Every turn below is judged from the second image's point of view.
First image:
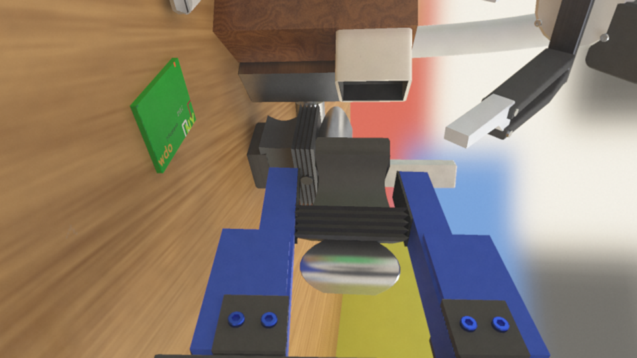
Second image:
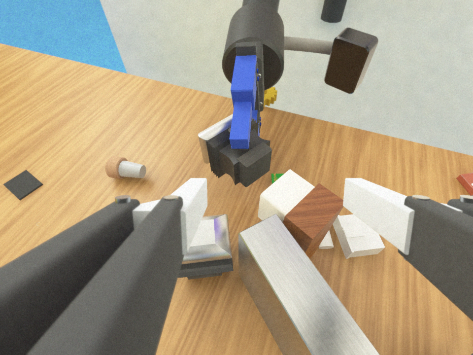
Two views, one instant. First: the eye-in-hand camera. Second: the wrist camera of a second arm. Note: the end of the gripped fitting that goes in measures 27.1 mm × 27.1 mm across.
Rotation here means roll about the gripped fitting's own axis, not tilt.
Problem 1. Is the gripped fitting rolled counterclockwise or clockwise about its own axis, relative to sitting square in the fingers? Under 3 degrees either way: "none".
clockwise

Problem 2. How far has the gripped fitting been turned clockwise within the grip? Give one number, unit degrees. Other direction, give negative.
7.1

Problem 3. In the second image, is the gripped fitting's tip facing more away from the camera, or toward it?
toward
